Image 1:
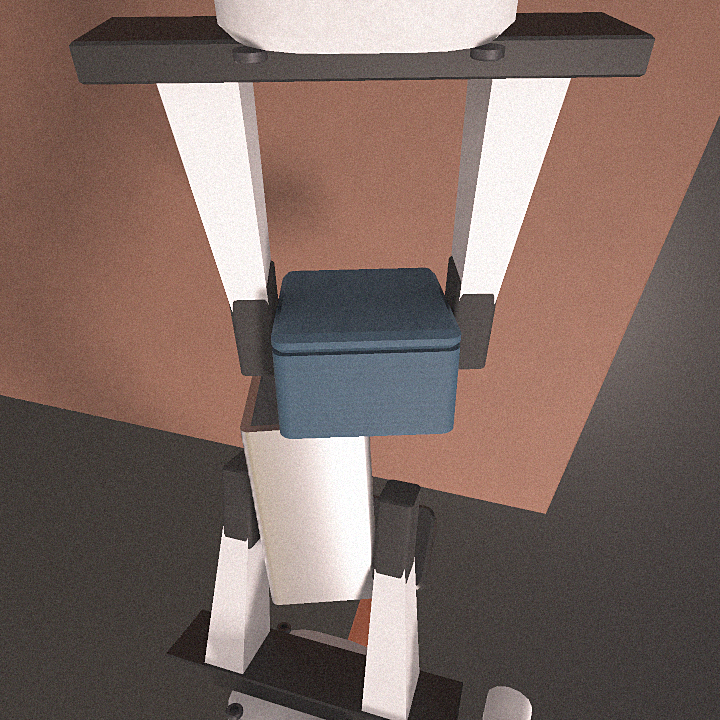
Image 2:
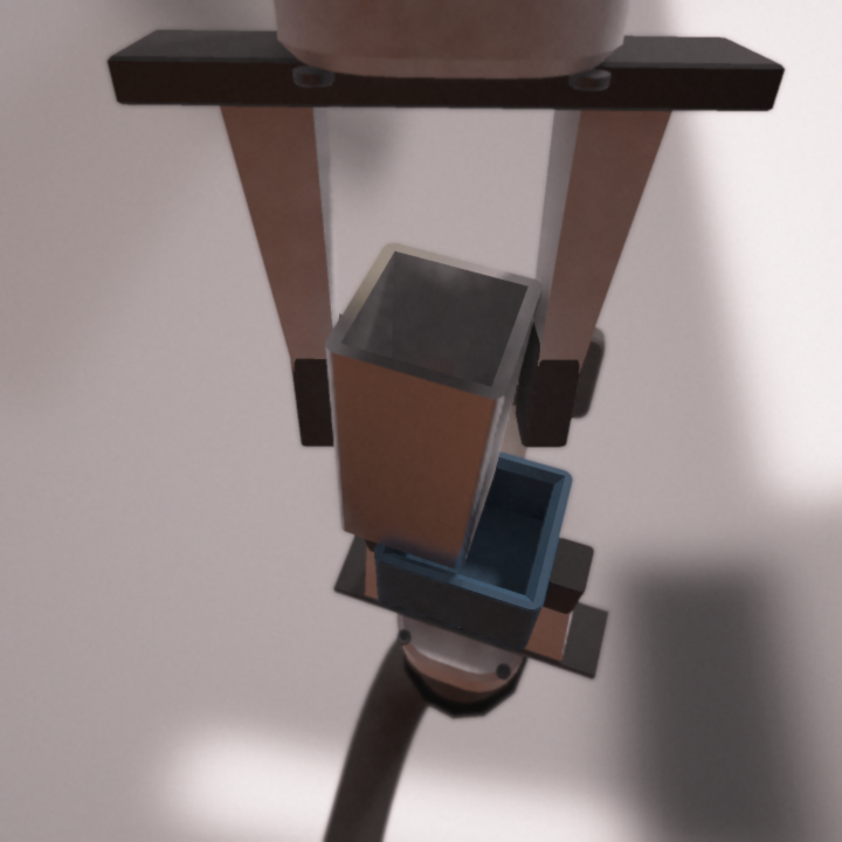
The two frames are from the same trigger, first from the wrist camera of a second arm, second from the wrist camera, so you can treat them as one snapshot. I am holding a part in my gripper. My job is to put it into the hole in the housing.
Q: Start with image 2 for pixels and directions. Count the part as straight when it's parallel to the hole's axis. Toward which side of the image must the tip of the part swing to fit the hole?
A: Right

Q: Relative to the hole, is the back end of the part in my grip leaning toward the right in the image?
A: Yes

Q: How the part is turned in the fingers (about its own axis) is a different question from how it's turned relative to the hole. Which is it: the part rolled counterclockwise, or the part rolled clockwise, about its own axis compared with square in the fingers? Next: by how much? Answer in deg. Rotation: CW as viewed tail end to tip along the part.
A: 19° clockwise

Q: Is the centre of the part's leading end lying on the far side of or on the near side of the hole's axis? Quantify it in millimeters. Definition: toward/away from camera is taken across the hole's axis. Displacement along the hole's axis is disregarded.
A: 2.5 mm to the far side

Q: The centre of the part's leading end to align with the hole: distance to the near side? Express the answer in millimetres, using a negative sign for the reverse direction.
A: 2.5

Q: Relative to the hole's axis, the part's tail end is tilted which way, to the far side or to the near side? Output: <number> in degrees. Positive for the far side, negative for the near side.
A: -1

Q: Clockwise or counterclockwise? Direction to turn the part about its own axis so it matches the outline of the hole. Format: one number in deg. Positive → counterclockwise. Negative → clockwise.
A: 0
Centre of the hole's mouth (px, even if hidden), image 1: x=363, y=390
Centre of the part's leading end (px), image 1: x=306, y=393
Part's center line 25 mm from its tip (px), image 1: x=315, y=470
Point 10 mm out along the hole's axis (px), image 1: x=363, y=423
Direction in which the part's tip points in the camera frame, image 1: [-0.05, -0.87, -0.49]
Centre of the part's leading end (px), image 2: x=420, y=496
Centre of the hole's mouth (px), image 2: x=477, y=513
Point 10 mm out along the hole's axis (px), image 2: x=481, y=490
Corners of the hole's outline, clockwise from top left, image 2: x=436, y=445, x=555, y=479, x=526, y=591, x=393, y=549
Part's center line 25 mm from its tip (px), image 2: x=426, y=434
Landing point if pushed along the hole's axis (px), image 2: x=419, y=498
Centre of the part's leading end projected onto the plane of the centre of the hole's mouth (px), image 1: x=306, y=390
